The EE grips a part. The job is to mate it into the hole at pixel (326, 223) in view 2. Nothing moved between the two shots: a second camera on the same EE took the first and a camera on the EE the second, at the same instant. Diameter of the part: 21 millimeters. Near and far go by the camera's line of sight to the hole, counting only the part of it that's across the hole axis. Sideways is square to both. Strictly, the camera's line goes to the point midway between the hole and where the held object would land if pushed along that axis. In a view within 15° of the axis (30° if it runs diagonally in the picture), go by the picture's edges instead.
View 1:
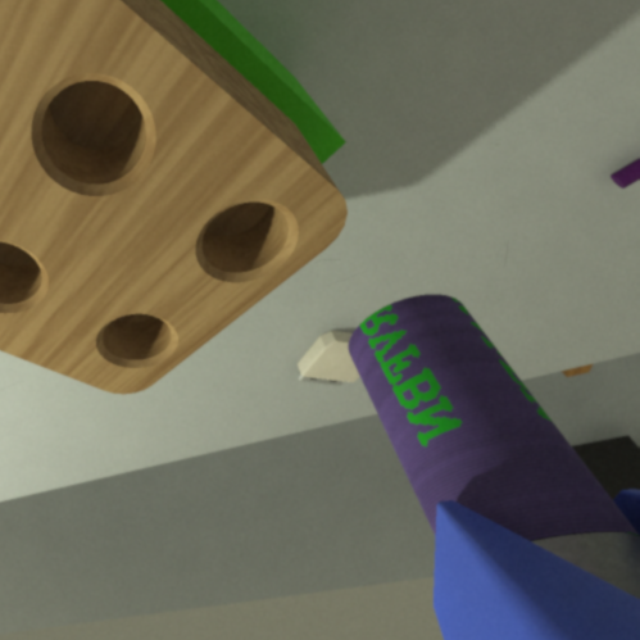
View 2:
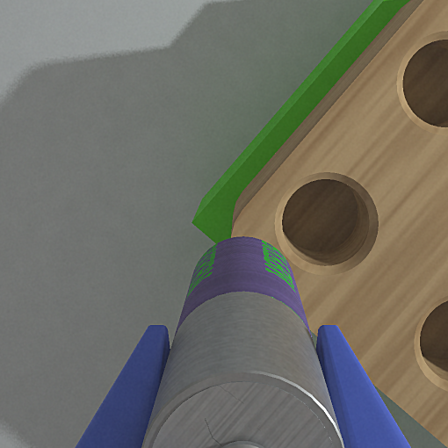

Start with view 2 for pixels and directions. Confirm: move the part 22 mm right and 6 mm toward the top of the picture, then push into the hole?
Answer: Yes. It's already straight, so go ahead.
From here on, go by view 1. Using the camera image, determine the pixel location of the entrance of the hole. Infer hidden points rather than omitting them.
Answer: (246, 244)
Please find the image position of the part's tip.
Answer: (404, 332)
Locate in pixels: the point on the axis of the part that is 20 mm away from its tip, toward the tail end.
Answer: (458, 422)
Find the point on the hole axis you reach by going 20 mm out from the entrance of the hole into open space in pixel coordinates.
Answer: (264, 296)
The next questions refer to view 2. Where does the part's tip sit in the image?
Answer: (243, 287)
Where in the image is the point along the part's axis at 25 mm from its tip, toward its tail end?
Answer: (243, 328)
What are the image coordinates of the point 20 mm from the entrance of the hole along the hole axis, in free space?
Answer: (337, 239)
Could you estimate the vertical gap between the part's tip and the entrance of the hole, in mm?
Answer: 39
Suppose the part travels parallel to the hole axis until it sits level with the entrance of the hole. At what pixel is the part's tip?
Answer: (243, 247)
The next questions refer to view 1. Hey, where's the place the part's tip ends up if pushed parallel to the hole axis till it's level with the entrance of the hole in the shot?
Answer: (335, 217)
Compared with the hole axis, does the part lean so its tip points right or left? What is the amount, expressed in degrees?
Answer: 0°
